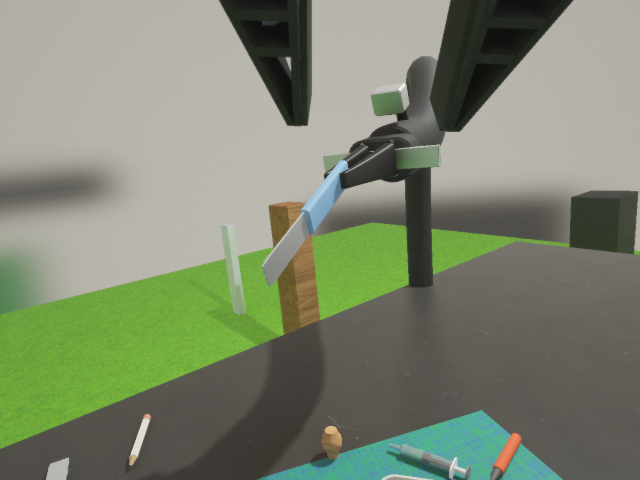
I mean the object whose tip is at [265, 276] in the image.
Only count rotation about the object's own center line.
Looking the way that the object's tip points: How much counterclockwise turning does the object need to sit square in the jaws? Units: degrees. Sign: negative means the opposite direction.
-8

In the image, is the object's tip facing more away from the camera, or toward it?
toward

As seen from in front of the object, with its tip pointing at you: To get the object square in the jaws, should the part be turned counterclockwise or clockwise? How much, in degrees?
counterclockwise, 8 degrees

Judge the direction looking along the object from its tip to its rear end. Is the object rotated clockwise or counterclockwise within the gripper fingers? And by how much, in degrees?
clockwise, 8 degrees
